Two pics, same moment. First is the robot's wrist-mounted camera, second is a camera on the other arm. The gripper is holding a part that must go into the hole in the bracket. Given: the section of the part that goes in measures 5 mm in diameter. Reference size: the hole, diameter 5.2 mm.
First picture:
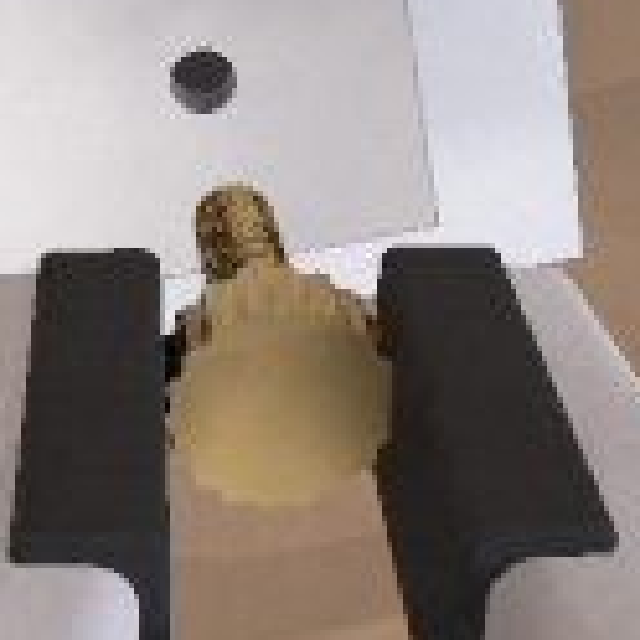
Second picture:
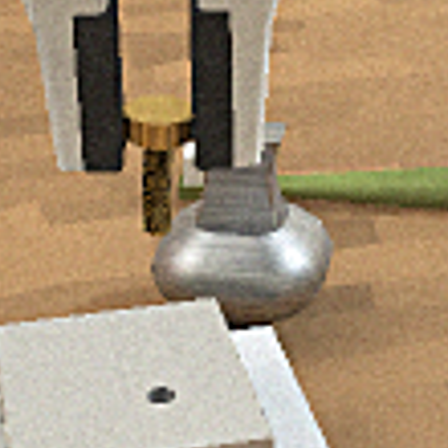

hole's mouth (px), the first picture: (203, 81)
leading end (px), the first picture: (232, 218)
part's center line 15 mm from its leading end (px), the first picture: (263, 340)
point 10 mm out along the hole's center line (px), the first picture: (208, 131)
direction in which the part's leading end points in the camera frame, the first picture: [-0.10, -0.51, 0.86]
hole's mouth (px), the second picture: (160, 395)
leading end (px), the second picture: (156, 230)
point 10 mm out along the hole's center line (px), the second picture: (158, 346)
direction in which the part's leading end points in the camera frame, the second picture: [-0.02, 0.89, 0.46]
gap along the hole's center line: 31.1 mm
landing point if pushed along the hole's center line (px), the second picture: (164, 385)
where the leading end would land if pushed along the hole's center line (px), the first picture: (211, 43)

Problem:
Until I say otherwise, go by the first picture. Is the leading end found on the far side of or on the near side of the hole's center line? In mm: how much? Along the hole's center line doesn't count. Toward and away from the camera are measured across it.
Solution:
3.0 mm to the near side

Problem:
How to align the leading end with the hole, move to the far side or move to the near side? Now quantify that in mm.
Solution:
3.0 mm to the far side

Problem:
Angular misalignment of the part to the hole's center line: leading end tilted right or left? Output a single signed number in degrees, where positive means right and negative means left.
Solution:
-4

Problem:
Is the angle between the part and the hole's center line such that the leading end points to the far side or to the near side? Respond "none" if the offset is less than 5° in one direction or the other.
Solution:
none

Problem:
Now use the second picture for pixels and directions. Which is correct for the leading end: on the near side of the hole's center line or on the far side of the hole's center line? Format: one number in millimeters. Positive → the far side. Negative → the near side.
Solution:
+3.0
